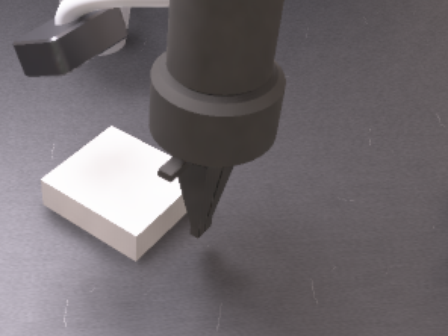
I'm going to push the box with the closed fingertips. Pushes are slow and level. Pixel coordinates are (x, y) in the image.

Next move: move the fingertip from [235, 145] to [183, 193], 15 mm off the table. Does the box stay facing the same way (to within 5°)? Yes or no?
No
